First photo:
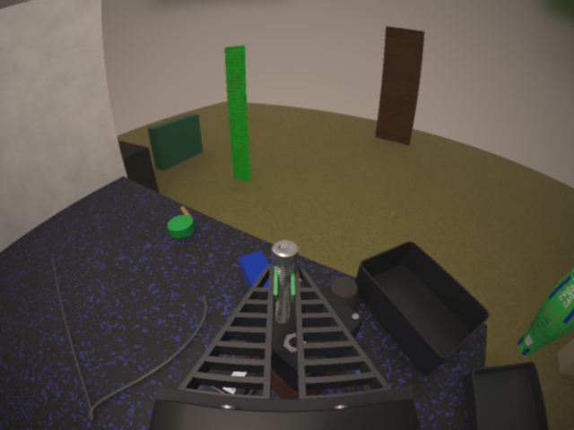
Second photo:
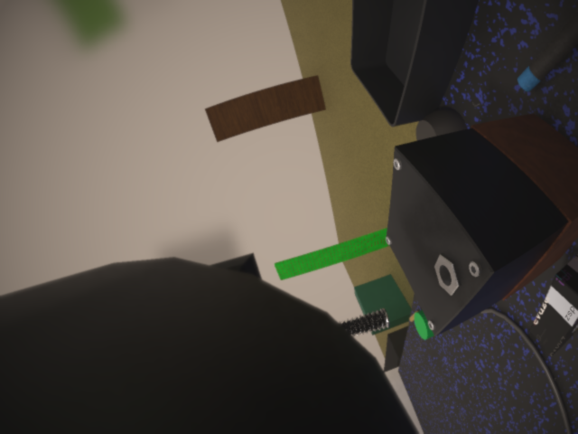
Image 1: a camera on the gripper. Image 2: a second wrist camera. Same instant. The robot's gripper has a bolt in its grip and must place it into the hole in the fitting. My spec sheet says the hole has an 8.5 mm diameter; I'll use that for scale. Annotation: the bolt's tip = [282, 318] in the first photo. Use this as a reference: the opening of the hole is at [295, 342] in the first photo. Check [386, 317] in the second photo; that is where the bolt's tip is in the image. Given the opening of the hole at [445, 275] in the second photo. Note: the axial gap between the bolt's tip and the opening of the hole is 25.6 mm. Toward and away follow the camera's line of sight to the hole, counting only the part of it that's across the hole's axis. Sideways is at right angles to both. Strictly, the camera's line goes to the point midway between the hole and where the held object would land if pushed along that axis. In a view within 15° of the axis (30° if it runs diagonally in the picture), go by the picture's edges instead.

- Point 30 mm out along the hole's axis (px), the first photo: [296, 319]
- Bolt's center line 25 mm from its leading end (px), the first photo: [283, 291]
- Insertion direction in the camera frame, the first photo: [-0.01, 0.82, 0.57]
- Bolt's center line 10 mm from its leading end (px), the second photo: [361, 325]
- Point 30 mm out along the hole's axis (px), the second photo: [373, 304]
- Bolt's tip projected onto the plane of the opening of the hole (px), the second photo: [443, 293]
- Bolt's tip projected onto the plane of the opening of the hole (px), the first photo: [282, 338]
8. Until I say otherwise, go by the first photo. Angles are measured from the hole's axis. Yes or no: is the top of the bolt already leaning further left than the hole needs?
no
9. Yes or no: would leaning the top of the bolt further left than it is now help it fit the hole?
yes
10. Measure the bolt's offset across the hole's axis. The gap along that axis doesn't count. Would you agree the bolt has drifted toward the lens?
No
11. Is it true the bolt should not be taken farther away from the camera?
Yes
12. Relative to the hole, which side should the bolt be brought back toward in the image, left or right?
Right
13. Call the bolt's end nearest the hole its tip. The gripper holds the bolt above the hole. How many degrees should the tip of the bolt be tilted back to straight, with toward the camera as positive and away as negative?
-4°
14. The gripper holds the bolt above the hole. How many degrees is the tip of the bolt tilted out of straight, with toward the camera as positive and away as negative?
+4°
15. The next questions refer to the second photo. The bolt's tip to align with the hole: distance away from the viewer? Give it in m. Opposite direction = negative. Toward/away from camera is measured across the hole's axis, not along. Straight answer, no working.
-0.0068
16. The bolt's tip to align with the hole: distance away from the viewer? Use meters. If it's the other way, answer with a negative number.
-0.0068
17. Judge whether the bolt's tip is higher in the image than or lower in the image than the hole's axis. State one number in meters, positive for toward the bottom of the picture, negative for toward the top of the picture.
0.0061
